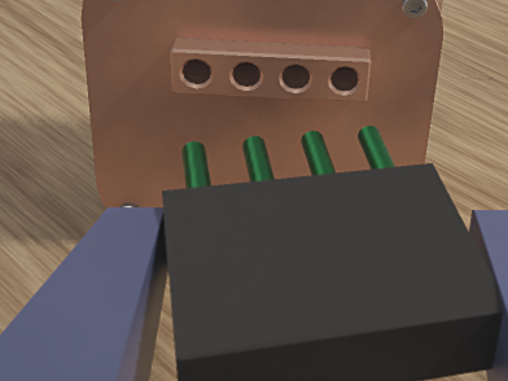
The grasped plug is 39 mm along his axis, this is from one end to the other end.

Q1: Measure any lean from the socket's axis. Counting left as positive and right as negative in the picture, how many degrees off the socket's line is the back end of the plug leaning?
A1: -11°
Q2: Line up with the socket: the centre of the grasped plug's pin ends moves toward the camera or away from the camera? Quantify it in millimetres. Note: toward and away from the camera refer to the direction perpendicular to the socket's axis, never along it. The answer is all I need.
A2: 3.8 mm away
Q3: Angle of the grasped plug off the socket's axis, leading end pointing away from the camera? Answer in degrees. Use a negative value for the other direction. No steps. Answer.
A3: 0
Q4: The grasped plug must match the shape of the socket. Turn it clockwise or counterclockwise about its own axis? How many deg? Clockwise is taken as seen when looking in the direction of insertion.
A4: 2 degrees clockwise
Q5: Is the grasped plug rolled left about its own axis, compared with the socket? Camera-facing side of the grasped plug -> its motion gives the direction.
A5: yes
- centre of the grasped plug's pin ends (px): [283, 142]
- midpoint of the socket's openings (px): [271, 77]
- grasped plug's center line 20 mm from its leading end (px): [311, 237]
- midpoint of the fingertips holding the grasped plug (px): [320, 231]
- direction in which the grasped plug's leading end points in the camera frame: [-0.25, -0.53, 0.81]
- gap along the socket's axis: 24.8 mm
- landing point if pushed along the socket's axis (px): [287, 57]
